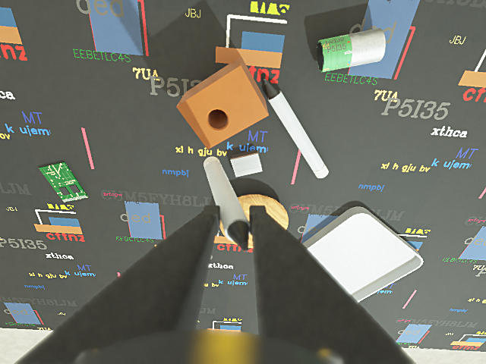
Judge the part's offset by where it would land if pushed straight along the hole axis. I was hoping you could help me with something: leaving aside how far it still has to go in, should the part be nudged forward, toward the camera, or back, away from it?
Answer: forward
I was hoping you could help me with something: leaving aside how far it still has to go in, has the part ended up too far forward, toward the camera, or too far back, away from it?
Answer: back
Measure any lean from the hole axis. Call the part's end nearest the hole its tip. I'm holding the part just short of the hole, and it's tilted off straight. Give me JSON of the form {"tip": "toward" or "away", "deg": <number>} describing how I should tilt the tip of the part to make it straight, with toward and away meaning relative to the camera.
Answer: {"tip": "toward", "deg": 12}
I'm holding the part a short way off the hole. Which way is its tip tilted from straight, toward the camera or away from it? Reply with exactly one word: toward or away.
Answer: away
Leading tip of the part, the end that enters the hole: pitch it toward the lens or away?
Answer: Toward the lens
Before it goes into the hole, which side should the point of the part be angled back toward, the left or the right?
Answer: It should be angled back toward the right.
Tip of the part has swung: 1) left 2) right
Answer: 1
